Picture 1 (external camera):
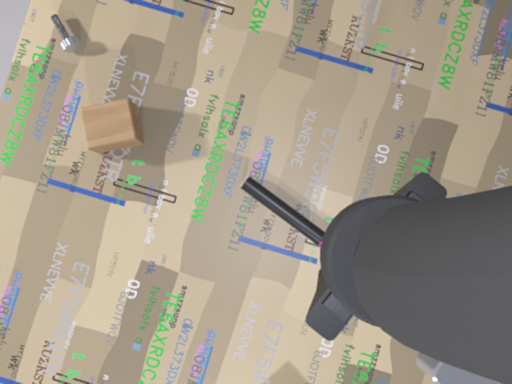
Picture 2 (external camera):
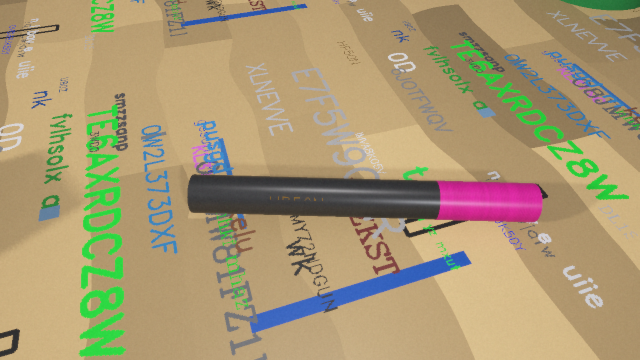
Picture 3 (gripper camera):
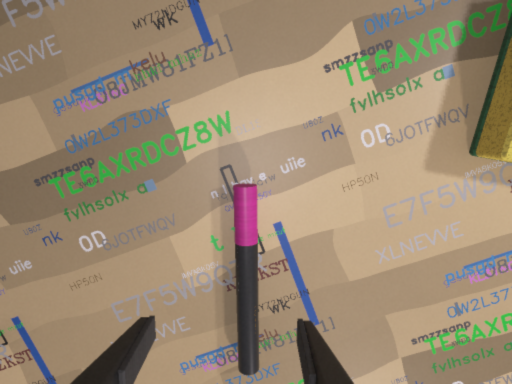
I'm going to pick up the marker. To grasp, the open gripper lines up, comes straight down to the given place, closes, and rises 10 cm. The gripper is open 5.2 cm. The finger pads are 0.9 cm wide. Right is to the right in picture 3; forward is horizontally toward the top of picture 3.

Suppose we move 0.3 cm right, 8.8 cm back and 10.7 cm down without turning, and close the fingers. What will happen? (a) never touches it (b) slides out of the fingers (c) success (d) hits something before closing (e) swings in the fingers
c
